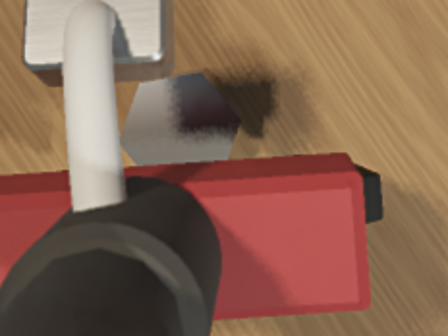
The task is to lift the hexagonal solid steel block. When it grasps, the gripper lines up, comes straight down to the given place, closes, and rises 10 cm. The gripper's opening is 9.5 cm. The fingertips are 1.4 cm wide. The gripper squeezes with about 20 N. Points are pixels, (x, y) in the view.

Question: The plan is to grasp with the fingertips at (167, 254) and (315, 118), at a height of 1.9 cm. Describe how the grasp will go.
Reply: The fingers miss it, and close on air.
